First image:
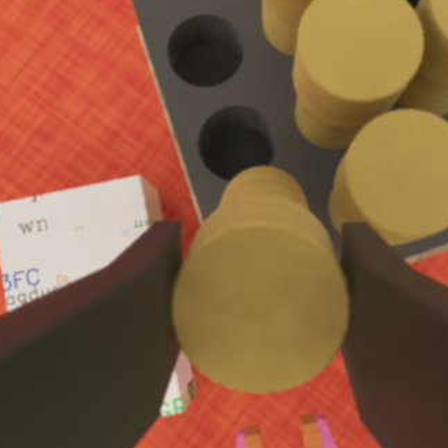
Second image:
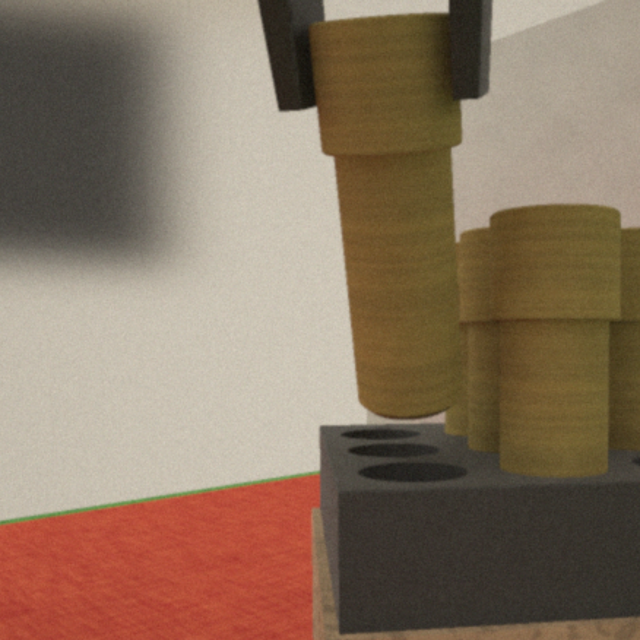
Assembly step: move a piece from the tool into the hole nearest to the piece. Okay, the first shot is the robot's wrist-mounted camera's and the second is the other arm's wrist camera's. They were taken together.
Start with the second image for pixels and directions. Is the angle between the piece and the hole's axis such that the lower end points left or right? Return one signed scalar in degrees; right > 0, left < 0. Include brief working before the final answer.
Lower end at (410, 401)
50 mm back along its center line: (394, 180)
If it were straight, that would be at (410, 182)
The difference has a component of 14.6 px left
At about 4.61 px/mm, that's 14.6 / 4.61 = 3.2 mm
Its rear end leans asin(3.2 / 50) = 4° that way, so its lower end points right
=> +4

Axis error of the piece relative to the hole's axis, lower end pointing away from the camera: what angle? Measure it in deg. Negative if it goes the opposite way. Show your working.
If it were straight, the piece would be seen about 85° from end-on
It's seen about 66° from end-on
Its rear end leans 85 - 66 = 19° towards the camera, so its lower end points away from the camera
=> +19

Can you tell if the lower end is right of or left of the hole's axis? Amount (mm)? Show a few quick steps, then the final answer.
Lower end at (410, 401), hole at (413, 471)
Gap along the axis ≈ 14.8 mm
Pushed straight in, it lands at (411, 465)
Its miss has a component of 1.9 px left
Scale that way ≈ 4.43 px/mm
Offset = 1.9 / 4.43 = 0.4 mm
=> left, 0.4 mm

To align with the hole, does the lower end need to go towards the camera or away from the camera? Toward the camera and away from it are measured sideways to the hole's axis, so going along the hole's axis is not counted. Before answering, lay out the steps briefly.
Lower end at (410, 401), hole at (413, 471)
Gap along the axis ≈ 14.8 mm
Pushed straight in, it lands at (411, 465)
Its miss has a component of 6.5 px away from the camera
Scale that way ≈ 0.78 px/mm
Offset = 6.5 / 0.78 = 8.3 mm
=> towards
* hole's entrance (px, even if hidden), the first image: (269, 240)
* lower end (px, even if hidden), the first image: (263, 207)
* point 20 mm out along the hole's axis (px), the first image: (270, 234)
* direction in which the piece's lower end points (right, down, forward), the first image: [-0.01, -0.20, 0.98]
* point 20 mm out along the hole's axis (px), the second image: (412, 381)
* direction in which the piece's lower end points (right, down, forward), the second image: [0.07, 0.93, 0.37]
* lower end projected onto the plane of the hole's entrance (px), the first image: (263, 213)

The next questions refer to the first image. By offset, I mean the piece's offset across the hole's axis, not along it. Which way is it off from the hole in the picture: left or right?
Left

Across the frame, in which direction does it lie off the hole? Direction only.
left
